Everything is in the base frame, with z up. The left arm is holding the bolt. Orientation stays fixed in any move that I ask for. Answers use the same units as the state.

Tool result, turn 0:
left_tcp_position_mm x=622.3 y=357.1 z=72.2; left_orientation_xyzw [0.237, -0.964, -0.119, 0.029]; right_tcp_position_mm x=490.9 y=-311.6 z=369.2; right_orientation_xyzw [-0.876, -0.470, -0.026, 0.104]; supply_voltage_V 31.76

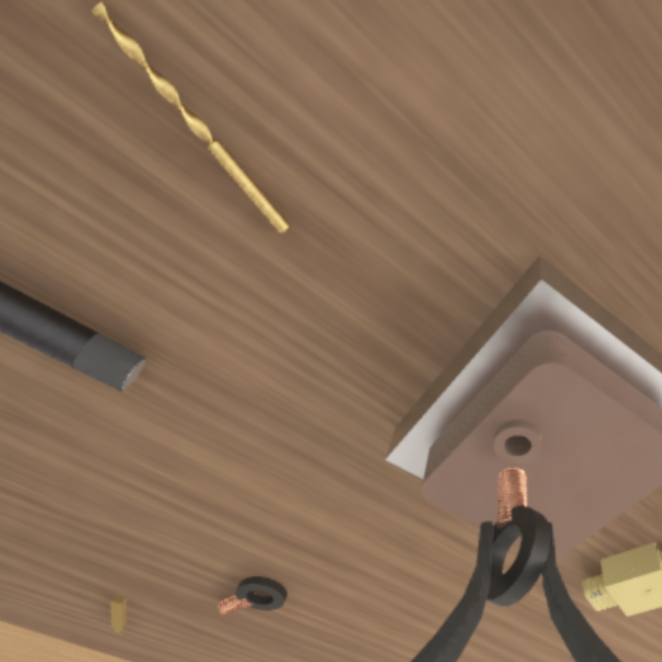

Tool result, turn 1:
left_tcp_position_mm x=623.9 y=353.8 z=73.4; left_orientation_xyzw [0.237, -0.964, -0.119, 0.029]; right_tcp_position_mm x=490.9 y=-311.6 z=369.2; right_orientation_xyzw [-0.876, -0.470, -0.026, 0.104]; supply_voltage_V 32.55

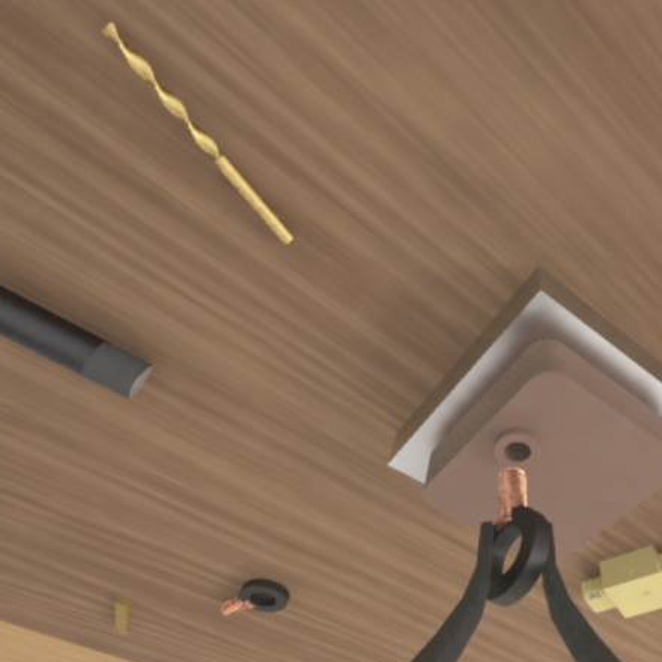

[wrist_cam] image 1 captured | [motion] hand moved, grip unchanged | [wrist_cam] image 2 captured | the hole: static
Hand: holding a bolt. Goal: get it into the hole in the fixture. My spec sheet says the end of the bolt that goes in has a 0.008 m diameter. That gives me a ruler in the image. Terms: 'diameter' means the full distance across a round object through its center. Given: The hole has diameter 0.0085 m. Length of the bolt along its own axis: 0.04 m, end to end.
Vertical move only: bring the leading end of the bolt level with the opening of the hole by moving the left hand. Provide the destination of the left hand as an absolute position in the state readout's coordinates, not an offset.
x=623.9 y=353.8 z=58.9
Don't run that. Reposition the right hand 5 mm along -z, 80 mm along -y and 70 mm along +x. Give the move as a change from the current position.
x=70.0 y=-80.0 z=-5.0
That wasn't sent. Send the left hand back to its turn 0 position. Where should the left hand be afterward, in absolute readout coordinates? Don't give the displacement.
x=622.3 y=357.1 z=72.2
